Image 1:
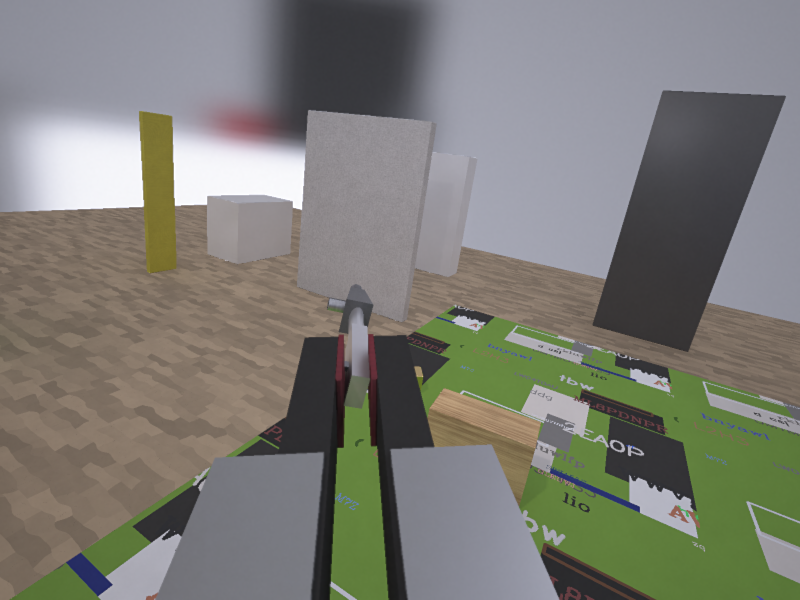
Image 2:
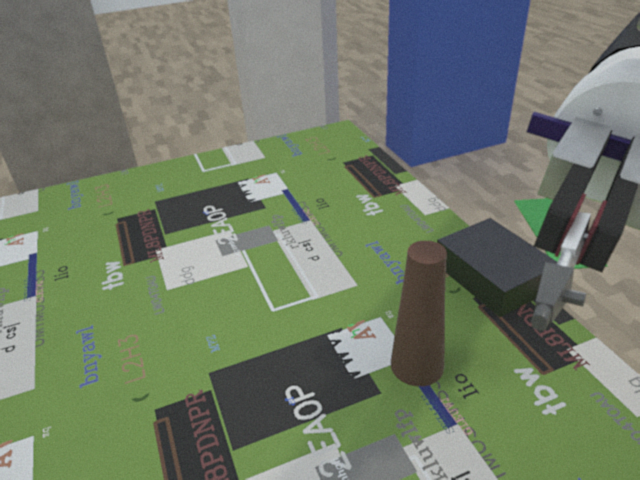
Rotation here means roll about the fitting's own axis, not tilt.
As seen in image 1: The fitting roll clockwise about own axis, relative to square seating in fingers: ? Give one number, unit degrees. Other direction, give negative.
13

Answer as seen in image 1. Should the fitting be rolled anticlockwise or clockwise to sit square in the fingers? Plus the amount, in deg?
Anticlockwise, 13°
